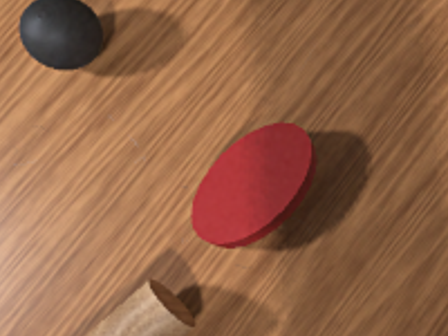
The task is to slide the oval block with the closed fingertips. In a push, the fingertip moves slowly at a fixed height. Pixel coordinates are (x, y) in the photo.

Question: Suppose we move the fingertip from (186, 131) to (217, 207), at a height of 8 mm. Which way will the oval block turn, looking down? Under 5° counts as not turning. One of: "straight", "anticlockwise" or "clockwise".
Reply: anticlockwise
